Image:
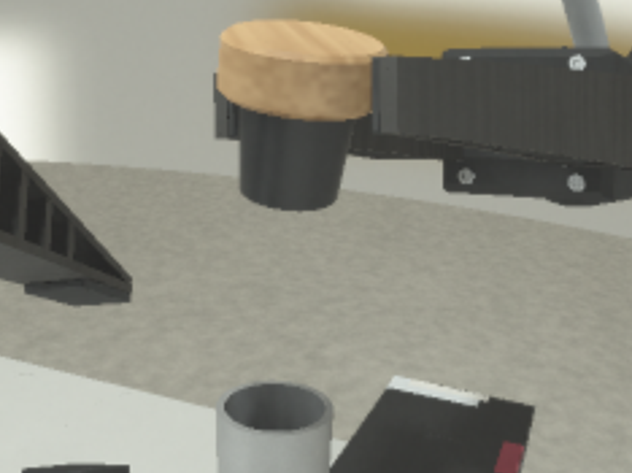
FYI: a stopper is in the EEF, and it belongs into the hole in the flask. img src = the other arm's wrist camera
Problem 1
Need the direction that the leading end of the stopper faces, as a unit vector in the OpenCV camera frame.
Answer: [-0.09, 0.76, 0.64]

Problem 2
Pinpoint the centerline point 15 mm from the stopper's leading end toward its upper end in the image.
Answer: [297, 112]

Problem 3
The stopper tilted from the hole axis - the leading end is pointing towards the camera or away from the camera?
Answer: Away

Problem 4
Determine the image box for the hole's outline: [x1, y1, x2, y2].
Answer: [224, 383, 325, 431]

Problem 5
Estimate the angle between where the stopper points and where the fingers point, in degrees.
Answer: 102

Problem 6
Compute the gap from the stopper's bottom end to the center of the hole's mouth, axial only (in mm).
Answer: 44.6

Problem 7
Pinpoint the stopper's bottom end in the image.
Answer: [288, 190]

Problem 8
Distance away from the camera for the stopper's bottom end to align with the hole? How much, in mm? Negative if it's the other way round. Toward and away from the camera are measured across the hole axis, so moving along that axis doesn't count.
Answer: 0.6

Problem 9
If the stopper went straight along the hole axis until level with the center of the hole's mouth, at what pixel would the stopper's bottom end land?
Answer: [281, 407]
